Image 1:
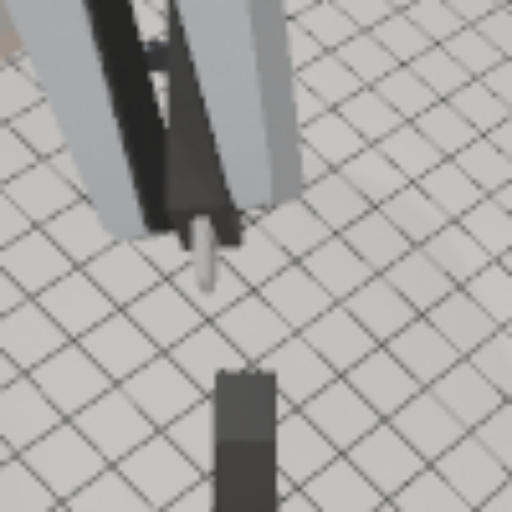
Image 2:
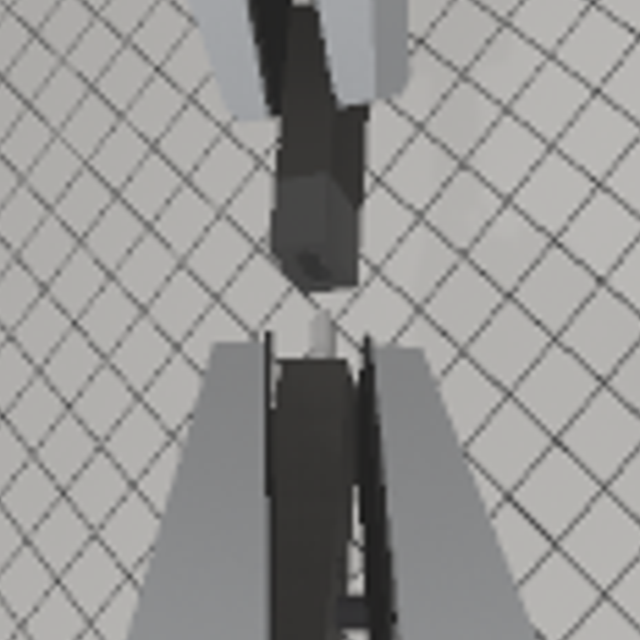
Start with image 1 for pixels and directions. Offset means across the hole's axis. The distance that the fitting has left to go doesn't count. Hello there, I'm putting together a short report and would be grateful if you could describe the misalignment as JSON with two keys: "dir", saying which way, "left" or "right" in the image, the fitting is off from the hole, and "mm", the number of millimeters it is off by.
{"dir": "left", "mm": 3.8}
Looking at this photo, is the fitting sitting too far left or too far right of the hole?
It's sitting too far left.
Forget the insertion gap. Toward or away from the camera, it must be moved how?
Away from the camera
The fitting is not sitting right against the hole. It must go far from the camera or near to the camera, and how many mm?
Far from the camera, by 5.4 mm.
